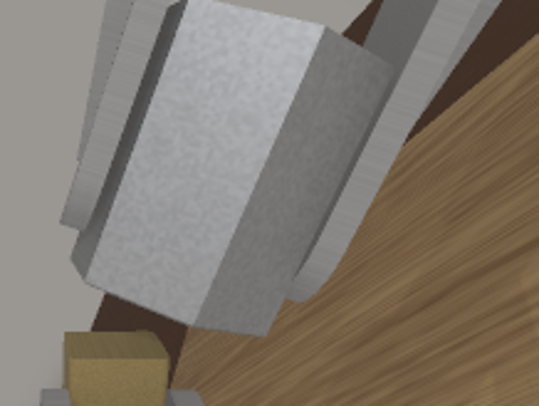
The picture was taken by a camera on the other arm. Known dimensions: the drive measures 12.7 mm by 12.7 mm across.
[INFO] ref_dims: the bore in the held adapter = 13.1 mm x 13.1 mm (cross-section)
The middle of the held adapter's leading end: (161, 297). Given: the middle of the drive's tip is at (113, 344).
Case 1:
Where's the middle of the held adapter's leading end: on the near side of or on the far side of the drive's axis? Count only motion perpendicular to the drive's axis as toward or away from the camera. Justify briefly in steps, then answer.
Leading end at (161, 297), drive at (113, 344)
Gap along the axis ≈ 5.7 mm
Pushed straight on, it lands at (158, 338)
Its miss has a component of 8.1 px to the far side
Scale that way ≈ 2.08 px/mm
Offset = 8.1 / 2.08 = 3.9 mm
Answer: Far side

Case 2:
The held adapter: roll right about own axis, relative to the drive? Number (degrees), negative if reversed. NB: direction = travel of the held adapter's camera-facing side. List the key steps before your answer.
Across its leading end, its midline runs from (75, 271) to (245, 322)
Matched to the drive, that would run from (75, 269) to (247, 324)
So it's rolled about 4° right
Answer: +4

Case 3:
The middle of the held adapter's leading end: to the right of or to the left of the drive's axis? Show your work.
Leading end at (161, 297), drive at (113, 344)
Gap along the axis ≈ 5.7 mm
Pushed straight on, it lands at (158, 338)
Its miss has a component of 44.1 px right
Scale that way ≈ 7.54 px/mm
Offset = 44.1 / 7.54 = 5.8 mm
Answer: Right

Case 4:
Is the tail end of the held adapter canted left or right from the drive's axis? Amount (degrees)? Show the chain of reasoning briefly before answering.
Leading end at (161, 297)
30 mm back along its center line: (260, 60)
If it were straight, that would be at (181, 49)
The difference has a component of 81.8 px right
At about 8.89 px/mm, that's 81.8 / 8.89 = 9.2 mm
Its tail end leans asin(9.2 / 30) = 18° that way, so its leading end points left
Answer: Right, 18 degrees

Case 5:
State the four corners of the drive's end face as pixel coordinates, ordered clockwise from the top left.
(63, 331), (153, 331), (171, 358), (69, 358)

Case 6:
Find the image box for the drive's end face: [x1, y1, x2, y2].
[63, 331, 171, 358]

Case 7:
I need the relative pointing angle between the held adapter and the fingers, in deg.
0 degrees

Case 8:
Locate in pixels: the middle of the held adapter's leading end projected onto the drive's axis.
(116, 302)
